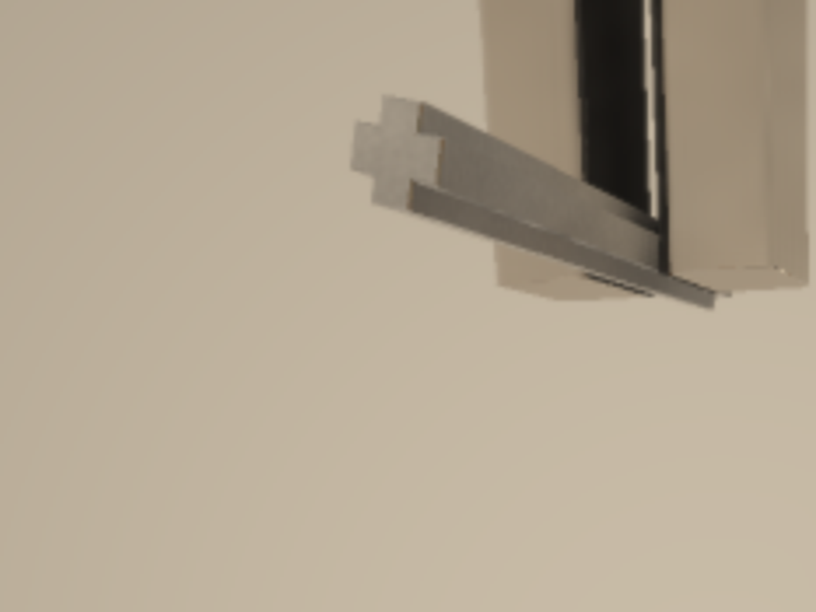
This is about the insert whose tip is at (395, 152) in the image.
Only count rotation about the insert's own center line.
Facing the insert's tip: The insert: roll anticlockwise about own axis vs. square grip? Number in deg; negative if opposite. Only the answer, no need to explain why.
-14
